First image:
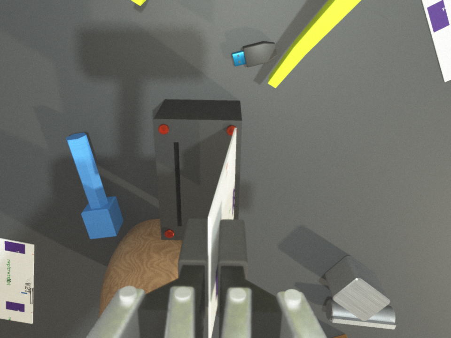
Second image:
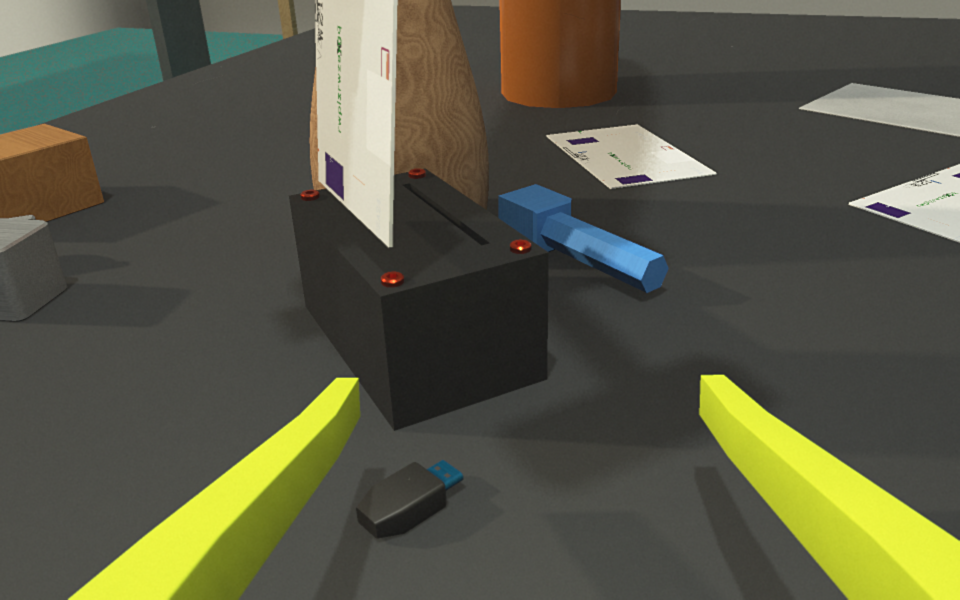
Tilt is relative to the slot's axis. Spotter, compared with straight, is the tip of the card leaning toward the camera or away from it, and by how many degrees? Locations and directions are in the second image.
Toward the camera, 2°
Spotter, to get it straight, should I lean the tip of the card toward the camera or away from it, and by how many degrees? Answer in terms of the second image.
Away from the camera, 2°
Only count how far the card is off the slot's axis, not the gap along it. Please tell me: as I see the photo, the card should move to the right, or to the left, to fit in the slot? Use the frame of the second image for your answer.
To the right
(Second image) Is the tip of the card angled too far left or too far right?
Too far left
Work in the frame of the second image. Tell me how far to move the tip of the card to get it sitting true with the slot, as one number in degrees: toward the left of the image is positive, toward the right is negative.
-6°
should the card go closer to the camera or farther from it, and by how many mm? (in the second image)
farther from the camera, 25.1 mm
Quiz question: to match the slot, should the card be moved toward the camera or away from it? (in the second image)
Away from it
